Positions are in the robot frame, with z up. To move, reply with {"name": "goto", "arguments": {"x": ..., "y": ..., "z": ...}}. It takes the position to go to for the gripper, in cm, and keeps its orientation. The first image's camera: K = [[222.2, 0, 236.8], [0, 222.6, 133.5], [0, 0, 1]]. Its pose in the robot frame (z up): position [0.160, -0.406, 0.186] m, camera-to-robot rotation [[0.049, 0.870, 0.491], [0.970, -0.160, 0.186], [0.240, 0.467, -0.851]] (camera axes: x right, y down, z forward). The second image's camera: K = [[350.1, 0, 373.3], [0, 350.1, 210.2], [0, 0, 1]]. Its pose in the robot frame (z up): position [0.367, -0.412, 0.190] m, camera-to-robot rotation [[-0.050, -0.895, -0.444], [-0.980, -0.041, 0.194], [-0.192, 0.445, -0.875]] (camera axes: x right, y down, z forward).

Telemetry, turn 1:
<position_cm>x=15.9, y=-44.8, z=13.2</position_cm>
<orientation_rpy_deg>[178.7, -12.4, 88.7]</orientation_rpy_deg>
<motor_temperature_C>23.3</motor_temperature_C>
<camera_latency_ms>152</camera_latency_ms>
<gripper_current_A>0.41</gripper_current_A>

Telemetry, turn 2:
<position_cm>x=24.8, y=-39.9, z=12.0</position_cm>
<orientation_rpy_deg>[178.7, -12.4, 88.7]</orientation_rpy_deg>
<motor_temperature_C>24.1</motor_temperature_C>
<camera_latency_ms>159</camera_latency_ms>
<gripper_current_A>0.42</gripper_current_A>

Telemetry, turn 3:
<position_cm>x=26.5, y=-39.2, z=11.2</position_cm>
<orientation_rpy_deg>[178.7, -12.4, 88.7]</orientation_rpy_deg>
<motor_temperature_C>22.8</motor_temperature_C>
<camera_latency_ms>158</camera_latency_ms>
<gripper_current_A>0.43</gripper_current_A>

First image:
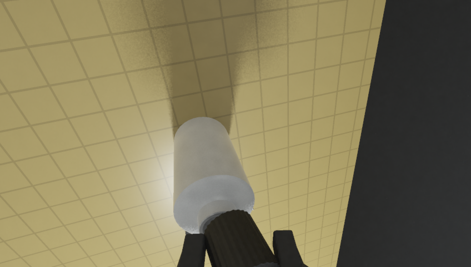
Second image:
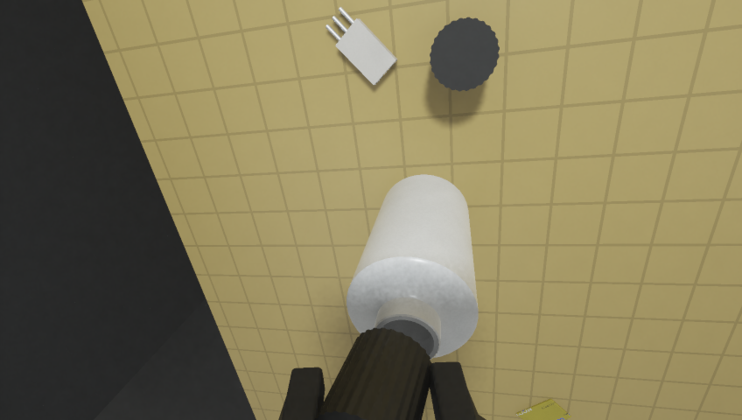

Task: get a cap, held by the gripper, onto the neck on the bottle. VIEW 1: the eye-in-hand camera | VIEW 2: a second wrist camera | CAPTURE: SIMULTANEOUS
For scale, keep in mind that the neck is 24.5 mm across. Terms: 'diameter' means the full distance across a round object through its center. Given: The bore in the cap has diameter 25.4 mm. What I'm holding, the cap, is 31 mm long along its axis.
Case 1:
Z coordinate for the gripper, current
11.2
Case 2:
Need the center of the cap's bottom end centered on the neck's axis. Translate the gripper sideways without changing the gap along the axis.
{"name": "goto", "arguments": {"x": 26.9, "y": -39.6, "z": 11.2}}
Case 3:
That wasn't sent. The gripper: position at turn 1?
x=15.9, y=-44.8, z=13.2
